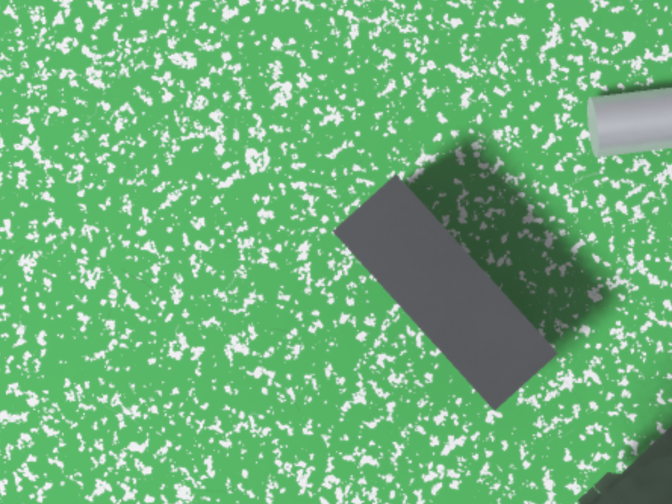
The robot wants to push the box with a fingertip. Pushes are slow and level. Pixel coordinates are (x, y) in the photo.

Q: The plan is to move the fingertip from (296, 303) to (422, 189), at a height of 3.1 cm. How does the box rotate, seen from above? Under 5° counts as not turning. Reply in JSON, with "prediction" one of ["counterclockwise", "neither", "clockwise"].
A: {"prediction": "clockwise"}
